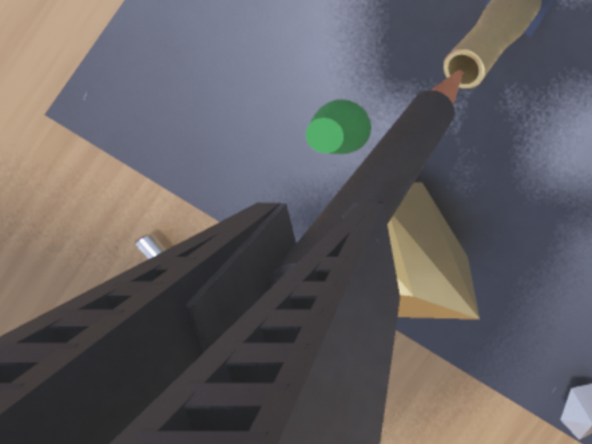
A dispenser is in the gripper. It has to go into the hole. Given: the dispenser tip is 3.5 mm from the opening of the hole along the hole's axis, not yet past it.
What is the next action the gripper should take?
It's lined up and straight, so guide it straight in.
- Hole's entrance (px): (463, 69)
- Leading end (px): (460, 72)
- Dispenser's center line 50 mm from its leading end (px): (401, 154)
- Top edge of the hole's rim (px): (461, 54)
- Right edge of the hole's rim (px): (479, 69)
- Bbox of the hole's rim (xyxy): [448, 54, 478, 84]
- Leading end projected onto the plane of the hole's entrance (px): (463, 68)
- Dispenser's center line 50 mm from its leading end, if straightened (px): (393, 152)
